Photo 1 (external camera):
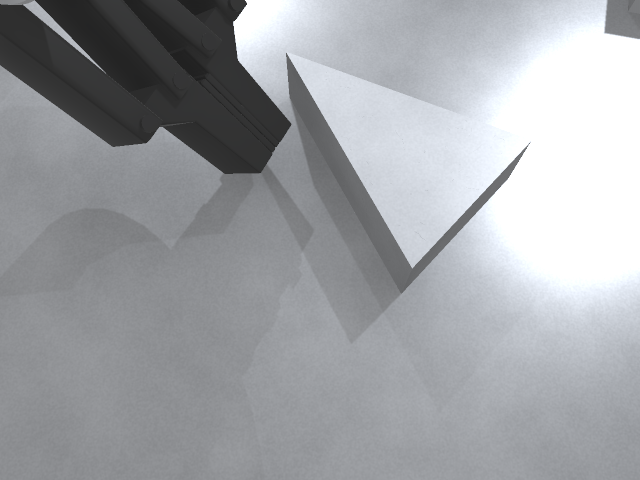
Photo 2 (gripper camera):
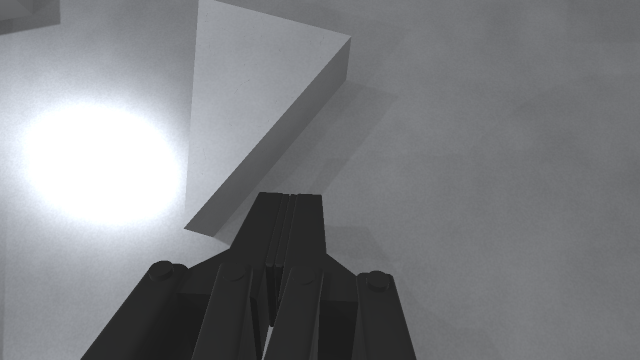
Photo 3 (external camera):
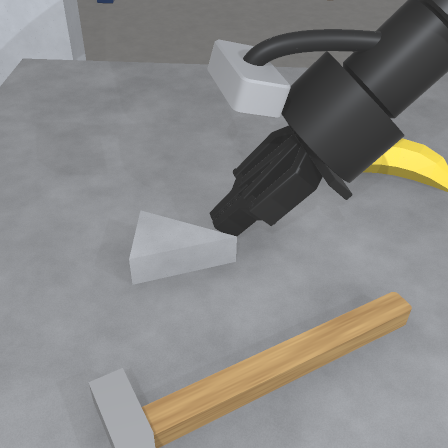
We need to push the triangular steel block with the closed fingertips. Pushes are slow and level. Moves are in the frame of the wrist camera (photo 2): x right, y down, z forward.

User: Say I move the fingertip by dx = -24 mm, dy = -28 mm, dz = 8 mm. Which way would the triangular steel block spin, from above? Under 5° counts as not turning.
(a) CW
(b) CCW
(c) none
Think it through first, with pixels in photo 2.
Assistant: The push goes from (290, 221) to (224, 138).
In photo 2, it goes mostly up.
The center of mass is at (255, 98).
The push's line passes left of the center of mass.
Pushing up, left of the center of mass, turns it clockwise.
Answer: a

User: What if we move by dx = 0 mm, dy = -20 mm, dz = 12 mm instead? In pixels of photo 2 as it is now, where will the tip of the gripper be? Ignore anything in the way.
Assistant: (293, 160)

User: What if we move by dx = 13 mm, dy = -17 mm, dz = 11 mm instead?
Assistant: (330, 170)

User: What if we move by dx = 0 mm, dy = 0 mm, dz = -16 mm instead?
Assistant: (285, 229)

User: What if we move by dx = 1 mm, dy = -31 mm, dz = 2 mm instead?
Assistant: (295, 127)
